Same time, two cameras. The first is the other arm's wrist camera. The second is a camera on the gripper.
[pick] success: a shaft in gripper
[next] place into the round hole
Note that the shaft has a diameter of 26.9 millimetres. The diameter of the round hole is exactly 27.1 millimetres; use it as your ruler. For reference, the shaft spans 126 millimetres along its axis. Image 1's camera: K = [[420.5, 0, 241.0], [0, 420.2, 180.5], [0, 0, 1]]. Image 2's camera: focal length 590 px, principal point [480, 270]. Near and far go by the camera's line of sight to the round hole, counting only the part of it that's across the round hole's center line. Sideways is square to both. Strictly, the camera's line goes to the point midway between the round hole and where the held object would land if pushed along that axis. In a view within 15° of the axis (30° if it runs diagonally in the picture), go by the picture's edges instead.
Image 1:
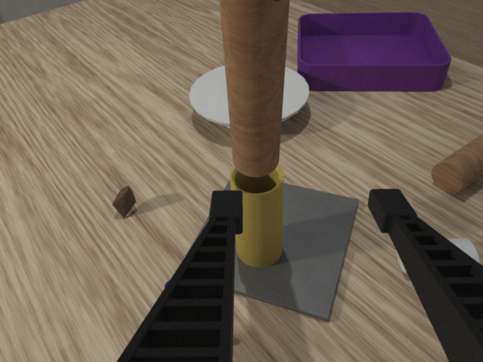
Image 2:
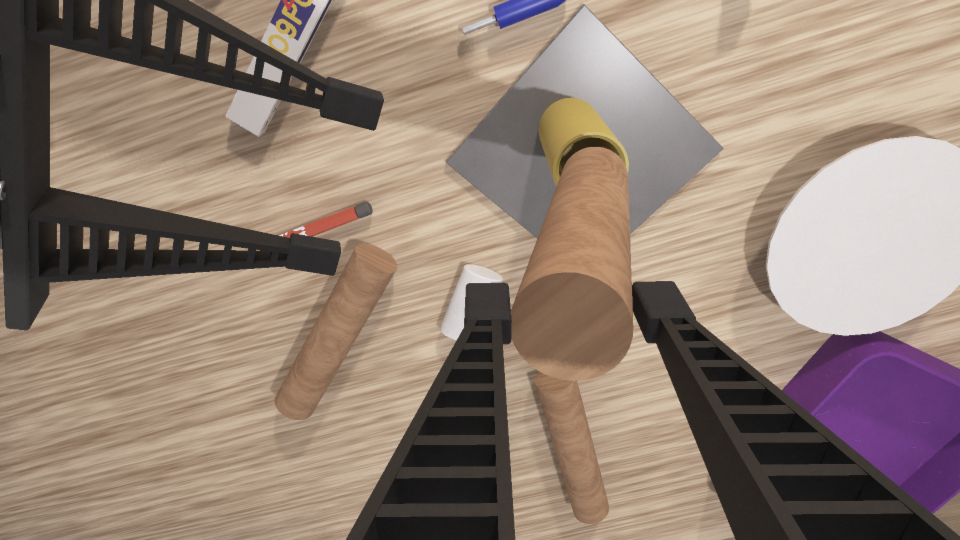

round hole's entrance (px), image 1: [256, 175]
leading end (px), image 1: [255, 158]
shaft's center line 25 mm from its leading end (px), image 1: [255, 129]
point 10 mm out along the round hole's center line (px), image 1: [256, 163]
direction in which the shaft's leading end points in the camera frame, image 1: [0.03, 0.56, 0.83]
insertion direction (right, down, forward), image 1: [0.05, 0.73, 0.68]
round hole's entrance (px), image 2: [590, 169]
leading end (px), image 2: [594, 179]
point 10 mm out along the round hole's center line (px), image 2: [594, 176]
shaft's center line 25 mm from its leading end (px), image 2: [591, 196]
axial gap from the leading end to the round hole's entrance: 15.0 mm
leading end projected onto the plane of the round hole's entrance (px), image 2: [588, 168]
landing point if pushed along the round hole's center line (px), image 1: [256, 177]
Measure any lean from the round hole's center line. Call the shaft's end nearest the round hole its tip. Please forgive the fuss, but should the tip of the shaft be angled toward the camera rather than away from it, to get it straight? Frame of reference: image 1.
Yes
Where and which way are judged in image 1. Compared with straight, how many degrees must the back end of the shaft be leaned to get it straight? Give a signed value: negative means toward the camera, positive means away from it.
+13°
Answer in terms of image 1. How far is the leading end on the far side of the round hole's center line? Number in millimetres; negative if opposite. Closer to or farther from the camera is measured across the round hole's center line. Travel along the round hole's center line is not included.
-1.2
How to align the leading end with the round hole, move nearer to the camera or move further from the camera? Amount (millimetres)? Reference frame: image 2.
1.0 mm further
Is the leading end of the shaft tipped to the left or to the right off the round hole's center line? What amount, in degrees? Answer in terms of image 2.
9° right
